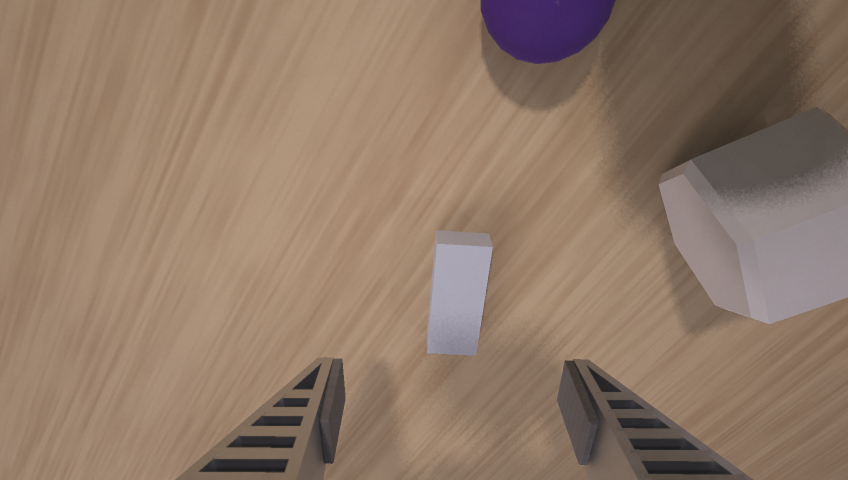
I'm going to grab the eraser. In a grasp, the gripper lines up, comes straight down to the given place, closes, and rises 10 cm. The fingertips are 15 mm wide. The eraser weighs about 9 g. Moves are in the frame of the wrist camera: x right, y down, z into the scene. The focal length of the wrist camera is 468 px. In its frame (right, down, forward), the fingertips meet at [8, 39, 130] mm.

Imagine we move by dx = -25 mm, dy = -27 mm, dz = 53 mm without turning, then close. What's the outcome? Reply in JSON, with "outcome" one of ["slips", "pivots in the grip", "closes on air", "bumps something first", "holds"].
{"outcome": "bumps something first"}
